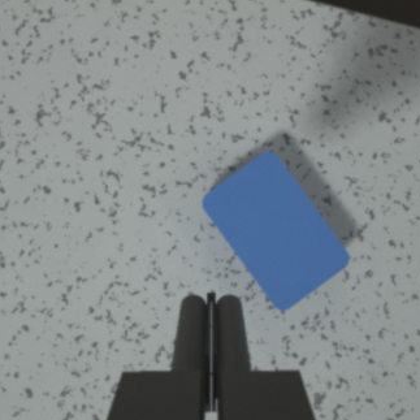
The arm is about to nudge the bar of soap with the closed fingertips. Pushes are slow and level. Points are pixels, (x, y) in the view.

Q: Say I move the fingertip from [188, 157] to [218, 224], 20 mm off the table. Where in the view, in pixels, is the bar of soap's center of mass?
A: [272, 229]

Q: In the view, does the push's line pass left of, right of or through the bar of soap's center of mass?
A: Left of it

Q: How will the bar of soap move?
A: It slides, and turns counterclockwise by about 20° (seen from above).
